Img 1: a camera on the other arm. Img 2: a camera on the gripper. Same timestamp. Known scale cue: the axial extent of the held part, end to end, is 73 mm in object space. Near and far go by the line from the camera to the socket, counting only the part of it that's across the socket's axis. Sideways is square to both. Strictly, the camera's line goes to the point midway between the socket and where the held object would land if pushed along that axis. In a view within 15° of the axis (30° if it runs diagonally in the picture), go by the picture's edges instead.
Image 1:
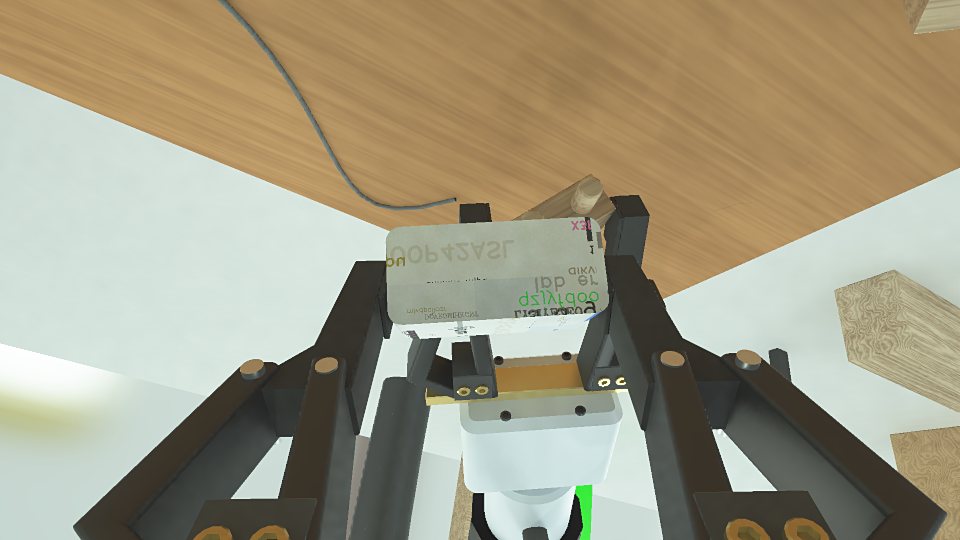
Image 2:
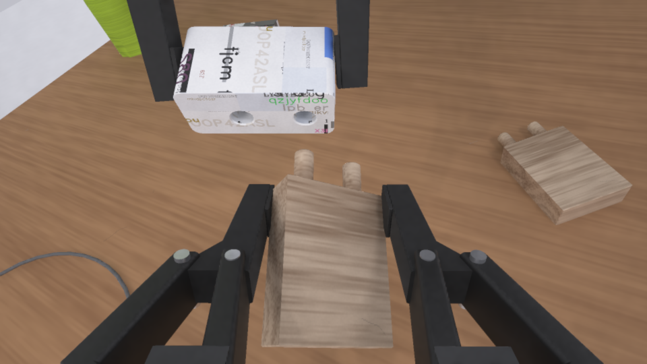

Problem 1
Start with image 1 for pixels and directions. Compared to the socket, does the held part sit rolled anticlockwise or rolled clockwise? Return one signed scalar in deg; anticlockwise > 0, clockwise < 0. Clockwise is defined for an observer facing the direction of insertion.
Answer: -28
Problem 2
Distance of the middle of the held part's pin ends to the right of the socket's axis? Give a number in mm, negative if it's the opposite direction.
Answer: +5
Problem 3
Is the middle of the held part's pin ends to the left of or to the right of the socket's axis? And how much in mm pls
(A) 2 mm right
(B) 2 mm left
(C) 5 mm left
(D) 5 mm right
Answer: D
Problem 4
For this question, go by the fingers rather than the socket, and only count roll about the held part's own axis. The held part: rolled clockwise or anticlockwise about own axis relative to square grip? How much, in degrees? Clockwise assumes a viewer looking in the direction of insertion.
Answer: clockwise, 28°
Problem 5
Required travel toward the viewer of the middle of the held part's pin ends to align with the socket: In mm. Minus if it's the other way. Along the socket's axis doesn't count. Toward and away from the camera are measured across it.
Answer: +33
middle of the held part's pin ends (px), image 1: [562, 203]
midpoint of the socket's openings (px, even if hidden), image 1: [507, 285]
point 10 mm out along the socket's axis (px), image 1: [504, 292]
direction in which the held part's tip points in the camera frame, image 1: [0.03, -0.25, -0.97]
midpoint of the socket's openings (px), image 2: [273, 118]
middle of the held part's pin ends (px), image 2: [328, 159]
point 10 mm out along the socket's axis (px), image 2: [271, 142]
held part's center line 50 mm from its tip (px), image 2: [328, 278]
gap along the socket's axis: 3 mm
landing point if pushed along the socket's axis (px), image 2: [328, 153]
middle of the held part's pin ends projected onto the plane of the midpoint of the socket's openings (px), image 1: [564, 200]
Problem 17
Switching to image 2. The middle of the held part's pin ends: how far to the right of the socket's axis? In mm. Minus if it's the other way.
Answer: +22
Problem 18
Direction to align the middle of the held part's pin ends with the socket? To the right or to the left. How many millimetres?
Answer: left, 22 mm
